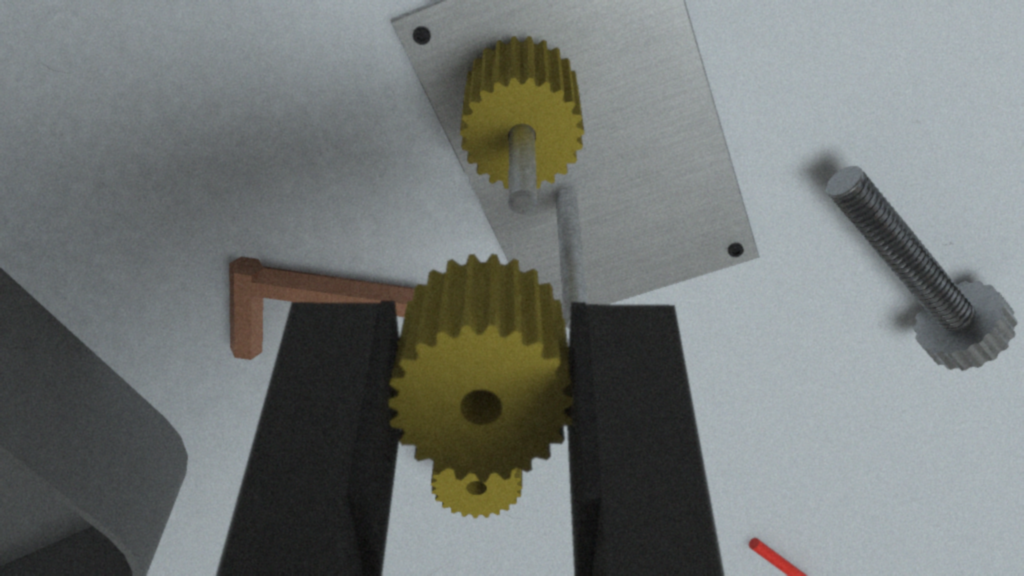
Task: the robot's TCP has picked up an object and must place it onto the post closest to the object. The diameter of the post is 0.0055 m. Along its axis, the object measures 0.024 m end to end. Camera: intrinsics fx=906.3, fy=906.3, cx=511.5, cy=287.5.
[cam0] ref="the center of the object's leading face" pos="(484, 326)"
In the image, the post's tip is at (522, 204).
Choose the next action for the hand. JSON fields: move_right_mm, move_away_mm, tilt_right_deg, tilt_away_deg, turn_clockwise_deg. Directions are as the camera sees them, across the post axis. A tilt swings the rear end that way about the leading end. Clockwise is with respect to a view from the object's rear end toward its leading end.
{"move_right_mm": 6.4, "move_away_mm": -5.6, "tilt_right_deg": 0, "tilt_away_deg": 10, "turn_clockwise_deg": 0}
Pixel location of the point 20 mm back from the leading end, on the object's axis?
(481, 392)
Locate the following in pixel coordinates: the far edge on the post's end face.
(522, 213)
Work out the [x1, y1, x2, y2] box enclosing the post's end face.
[512, 196, 532, 213]
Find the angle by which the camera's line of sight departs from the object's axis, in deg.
28.9 degrees
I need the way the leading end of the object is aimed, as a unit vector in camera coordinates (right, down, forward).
[-0.01, -0.45, 0.90]
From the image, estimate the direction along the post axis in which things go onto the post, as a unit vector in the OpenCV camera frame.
[0.00, -0.59, 0.81]
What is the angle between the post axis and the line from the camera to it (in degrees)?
30.9 degrees
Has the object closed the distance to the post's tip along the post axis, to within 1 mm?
no
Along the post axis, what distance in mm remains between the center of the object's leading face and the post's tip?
30.4 mm
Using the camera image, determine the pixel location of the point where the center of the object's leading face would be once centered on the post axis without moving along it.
(523, 300)
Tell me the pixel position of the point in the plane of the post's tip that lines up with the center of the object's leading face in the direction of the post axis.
(489, 229)
